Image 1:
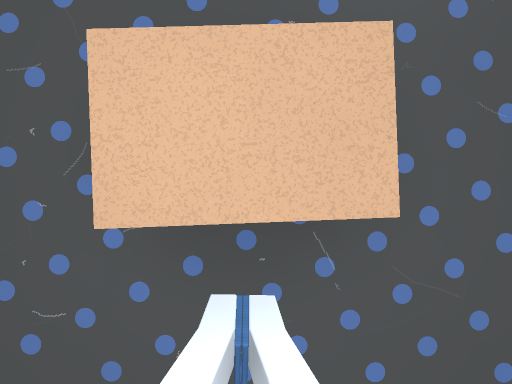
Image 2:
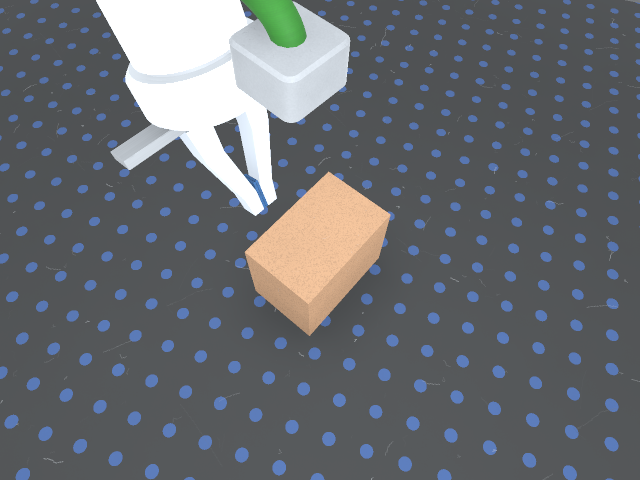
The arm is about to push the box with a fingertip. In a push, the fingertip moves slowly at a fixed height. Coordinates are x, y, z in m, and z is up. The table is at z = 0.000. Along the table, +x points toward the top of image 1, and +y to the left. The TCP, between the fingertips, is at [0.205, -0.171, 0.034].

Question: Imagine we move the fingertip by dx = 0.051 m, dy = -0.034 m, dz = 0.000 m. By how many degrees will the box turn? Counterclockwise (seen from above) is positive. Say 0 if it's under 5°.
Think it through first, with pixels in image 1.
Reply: The push goes from [242, 312] to [348, 153].
In image 1, it goes mostly up.
The center of mass is at [244, 139].
The push's line passes right of the center of mass.
Pushing up, right of the center of mass, turns it counterclockwise.
Answer: 29

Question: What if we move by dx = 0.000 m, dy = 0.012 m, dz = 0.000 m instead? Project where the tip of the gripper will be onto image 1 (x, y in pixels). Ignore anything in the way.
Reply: [205, 312]

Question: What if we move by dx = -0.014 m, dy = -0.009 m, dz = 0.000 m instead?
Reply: [270, 354]

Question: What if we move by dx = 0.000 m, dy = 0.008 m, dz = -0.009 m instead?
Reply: [218, 304]
